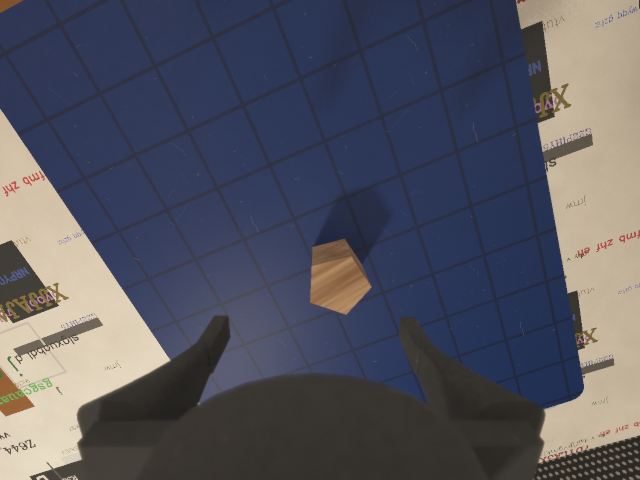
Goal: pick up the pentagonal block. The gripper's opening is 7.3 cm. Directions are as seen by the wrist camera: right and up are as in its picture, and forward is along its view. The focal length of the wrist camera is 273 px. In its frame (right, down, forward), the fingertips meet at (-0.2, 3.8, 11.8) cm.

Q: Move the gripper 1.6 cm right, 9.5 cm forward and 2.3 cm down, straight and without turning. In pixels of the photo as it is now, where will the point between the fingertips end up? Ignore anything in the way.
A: (338, 317)

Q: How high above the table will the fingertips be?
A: 1.5 cm

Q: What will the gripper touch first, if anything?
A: Nothing

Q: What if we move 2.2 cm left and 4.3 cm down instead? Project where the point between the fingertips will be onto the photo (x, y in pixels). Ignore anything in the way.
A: (264, 425)

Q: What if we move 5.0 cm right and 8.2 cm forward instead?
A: (385, 291)
